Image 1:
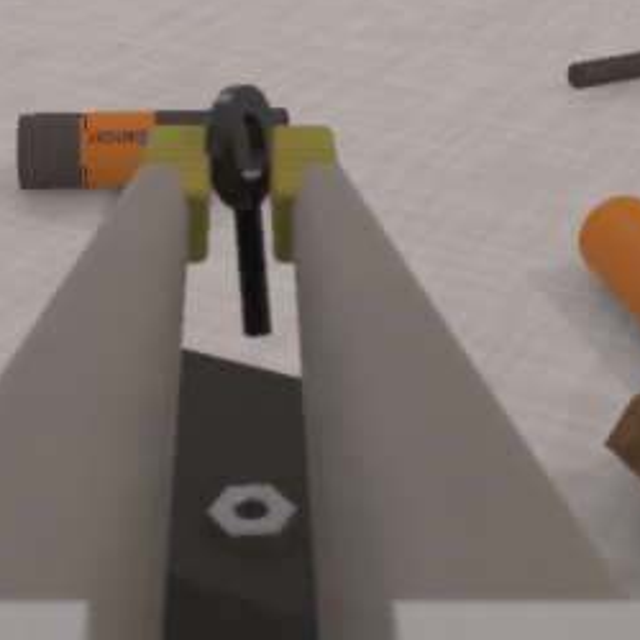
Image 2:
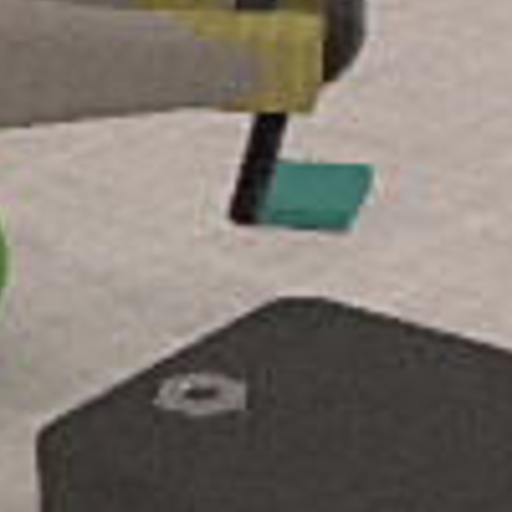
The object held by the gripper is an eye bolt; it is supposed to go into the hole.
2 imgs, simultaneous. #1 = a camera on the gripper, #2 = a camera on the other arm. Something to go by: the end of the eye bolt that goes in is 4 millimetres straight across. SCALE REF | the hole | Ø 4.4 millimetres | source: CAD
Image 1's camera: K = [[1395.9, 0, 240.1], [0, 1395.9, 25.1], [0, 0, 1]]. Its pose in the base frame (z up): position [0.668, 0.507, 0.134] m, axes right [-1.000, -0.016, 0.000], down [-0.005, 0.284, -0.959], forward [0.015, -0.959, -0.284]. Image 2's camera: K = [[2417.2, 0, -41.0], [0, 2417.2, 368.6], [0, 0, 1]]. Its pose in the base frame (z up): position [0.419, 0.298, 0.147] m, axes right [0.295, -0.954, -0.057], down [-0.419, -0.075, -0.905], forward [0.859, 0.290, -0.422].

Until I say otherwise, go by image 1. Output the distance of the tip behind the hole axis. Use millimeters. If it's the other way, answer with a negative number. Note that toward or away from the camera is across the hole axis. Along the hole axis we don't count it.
5

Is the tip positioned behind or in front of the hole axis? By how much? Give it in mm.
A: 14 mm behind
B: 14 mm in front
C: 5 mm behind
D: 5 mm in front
C

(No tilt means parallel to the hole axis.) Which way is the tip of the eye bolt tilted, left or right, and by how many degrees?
Right, 5 degrees

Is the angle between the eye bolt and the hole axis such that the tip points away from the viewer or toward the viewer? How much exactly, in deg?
15 degrees toward

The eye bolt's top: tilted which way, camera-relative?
Away from the camera.
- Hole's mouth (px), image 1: [251, 507]
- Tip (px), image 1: [257, 333]
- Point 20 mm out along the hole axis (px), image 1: [251, 369]
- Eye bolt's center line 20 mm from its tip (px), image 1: [244, 178]
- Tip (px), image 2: [242, 220]
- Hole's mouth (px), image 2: [200, 391]
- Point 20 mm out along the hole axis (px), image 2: [197, 232]
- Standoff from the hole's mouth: 22 mm
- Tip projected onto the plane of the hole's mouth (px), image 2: [243, 397]
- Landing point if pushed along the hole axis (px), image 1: [257, 482]

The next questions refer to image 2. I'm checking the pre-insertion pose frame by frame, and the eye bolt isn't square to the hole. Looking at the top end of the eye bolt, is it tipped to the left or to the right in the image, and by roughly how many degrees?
To the right, about 15°
